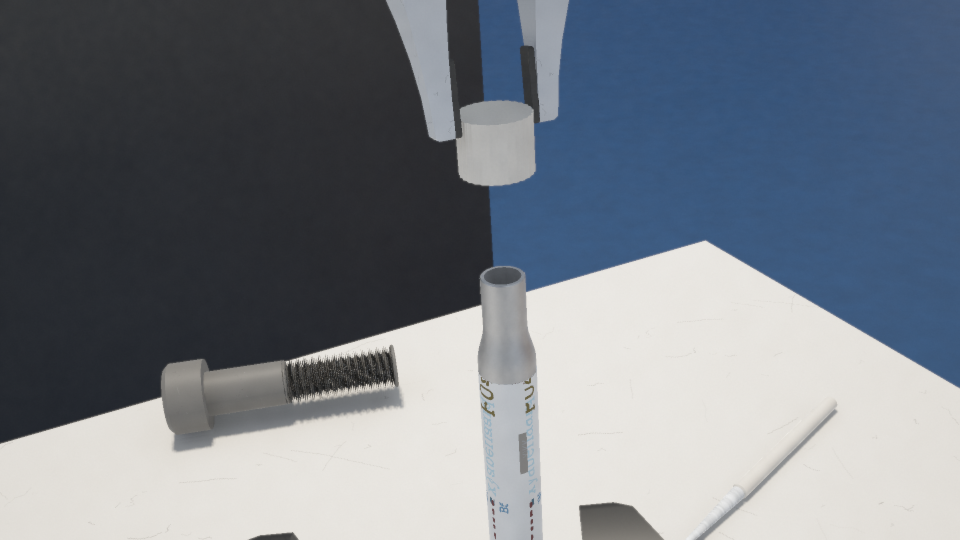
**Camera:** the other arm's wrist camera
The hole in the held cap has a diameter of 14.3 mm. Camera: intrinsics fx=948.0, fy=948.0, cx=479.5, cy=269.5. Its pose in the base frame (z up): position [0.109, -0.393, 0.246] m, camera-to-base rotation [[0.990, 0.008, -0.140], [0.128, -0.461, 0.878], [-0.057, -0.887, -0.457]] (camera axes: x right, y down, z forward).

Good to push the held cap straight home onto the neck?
Yes. It's lined up and straight, so guide it straight on.
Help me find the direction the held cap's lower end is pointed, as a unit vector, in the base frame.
[0.00, 0.00, -1.00]
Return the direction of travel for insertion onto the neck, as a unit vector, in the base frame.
[0.00, 0.00, -1.00]
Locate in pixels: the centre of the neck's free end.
x=502, y=275
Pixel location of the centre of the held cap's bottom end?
x=497, y=171
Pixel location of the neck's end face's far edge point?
x=501, y=265
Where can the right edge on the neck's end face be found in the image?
x=525, y=274
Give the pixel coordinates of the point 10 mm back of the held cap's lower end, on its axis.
x=495, y=134
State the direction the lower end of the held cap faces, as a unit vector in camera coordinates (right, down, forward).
[0.06, 0.89, 0.46]
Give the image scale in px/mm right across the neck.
3.6
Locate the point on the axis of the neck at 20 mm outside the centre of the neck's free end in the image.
x=499, y=209
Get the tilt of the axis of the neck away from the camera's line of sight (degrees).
62
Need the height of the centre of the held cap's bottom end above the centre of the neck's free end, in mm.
30.8
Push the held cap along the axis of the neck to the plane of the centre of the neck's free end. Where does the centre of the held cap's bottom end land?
x=502, y=275
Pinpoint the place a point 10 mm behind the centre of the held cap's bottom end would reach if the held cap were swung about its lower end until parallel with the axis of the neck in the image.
x=495, y=134
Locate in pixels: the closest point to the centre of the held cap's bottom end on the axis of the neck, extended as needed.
x=497, y=171
